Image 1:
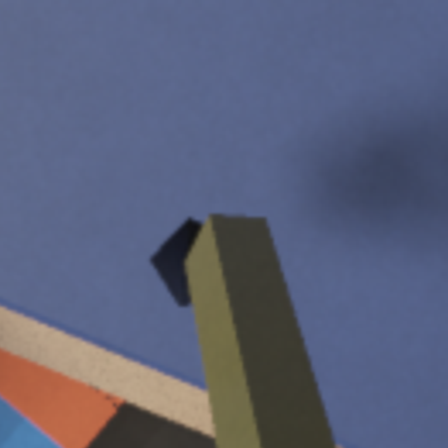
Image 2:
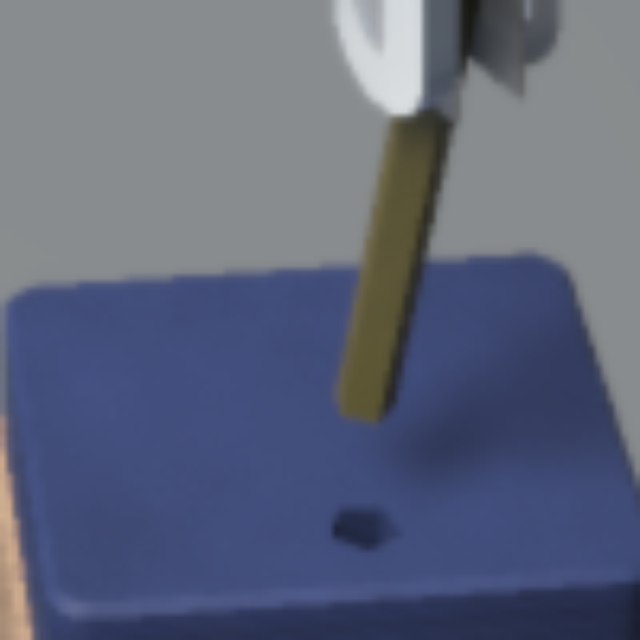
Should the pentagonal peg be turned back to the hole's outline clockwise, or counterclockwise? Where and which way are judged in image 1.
clockwise
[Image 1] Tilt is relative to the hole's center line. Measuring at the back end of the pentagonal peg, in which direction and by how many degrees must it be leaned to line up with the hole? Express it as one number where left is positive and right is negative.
+6.9°
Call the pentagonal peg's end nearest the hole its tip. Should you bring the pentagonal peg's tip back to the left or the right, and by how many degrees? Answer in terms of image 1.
The right, 6.9°
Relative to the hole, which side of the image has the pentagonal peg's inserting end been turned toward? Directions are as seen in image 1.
Left
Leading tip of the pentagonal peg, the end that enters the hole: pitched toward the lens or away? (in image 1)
Toward the lens
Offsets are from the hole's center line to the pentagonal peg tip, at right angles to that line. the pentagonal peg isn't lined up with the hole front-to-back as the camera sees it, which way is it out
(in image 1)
forward, toward the camera
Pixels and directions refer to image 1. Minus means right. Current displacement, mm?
-2.8 mm
